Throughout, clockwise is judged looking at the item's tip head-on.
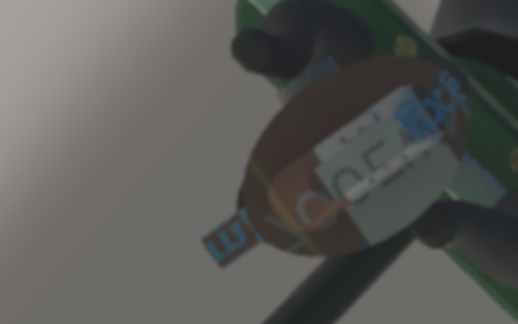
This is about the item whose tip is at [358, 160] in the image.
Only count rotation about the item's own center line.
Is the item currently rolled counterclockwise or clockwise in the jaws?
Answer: Clockwise
